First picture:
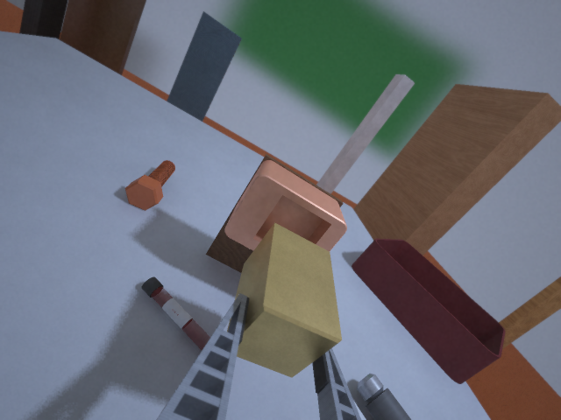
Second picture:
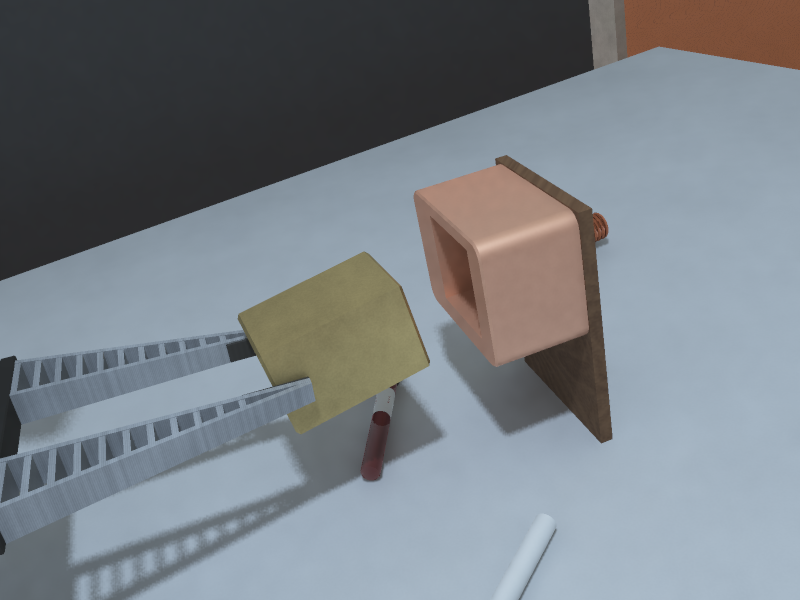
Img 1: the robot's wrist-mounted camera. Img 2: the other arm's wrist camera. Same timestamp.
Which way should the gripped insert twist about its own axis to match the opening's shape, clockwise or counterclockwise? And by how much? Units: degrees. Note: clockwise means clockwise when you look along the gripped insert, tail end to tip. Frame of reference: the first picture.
0.0 deg
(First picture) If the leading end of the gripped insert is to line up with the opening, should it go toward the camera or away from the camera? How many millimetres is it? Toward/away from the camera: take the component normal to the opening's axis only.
toward, 3.9 mm
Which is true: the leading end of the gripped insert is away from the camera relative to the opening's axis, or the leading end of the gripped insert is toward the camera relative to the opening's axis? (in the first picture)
away
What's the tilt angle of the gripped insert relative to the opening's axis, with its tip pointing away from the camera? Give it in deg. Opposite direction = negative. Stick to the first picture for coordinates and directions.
-8.3
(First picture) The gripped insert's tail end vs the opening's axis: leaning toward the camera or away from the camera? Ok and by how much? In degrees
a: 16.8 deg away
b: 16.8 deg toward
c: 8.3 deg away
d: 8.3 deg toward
c
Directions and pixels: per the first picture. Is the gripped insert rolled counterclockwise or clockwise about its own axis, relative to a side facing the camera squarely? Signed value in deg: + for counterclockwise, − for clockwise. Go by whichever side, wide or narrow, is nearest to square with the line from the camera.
-29.1
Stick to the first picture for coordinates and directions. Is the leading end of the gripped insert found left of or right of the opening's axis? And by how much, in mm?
left, 3.1 mm
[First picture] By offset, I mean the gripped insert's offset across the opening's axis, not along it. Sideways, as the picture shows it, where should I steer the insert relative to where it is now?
Further right
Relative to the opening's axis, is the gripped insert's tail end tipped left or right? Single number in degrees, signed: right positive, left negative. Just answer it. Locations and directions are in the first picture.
-0.6
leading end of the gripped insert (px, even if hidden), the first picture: [285, 256]
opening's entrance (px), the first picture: [291, 231]
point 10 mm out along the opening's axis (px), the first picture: [291, 239]
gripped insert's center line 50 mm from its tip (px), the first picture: [280, 334]
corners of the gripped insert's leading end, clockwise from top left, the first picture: [275, 223], [326, 250], [294, 284], [246, 262]
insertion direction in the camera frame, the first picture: [0.05, -0.41, 0.91]
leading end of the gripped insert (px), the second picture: [398, 306]
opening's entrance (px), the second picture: [455, 276]
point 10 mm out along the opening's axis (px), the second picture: [431, 284]
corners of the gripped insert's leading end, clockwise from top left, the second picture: [368, 253], [401, 286], [429, 360], [396, 323]
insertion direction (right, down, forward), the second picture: [0.93, -0.32, 0.19]
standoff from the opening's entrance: 24.3 mm
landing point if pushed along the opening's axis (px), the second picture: [456, 286]
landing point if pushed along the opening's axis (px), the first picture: [286, 236]
